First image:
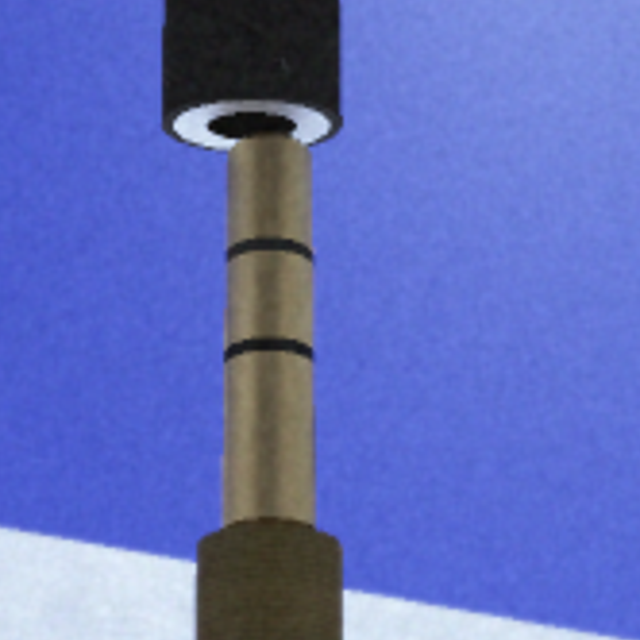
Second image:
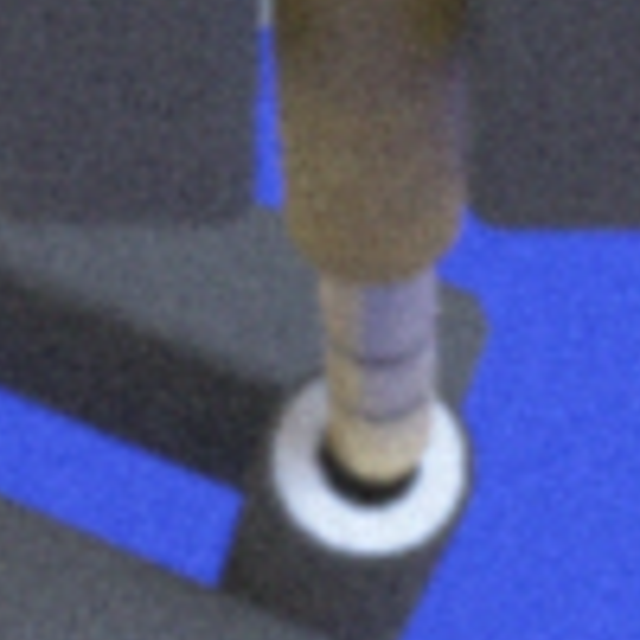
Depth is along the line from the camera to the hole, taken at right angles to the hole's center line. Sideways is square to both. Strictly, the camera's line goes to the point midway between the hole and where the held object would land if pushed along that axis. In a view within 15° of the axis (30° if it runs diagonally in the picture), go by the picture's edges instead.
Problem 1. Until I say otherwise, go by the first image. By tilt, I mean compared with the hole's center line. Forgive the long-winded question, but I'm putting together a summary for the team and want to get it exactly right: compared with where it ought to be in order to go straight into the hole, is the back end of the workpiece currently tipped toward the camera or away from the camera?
Toward
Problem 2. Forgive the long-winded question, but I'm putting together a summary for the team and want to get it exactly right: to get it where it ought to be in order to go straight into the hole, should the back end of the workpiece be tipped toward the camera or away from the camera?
Away
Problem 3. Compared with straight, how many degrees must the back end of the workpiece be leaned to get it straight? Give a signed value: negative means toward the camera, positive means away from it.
+9.6°
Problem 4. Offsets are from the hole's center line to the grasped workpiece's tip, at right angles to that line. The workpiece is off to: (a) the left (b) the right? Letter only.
b
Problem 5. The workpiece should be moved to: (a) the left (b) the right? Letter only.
a
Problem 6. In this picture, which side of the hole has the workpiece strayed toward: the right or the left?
It has strayed toward the right.
